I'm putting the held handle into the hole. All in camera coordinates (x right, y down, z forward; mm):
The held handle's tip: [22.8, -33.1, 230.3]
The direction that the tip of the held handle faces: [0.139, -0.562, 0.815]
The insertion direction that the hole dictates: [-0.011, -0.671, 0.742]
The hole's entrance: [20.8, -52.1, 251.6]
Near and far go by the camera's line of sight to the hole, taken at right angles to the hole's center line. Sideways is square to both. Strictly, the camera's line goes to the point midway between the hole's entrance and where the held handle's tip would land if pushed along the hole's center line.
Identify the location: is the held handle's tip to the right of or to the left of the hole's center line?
right
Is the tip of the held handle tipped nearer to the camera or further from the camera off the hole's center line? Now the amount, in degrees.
further, 9°
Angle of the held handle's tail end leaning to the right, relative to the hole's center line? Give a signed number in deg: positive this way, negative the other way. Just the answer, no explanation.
-7
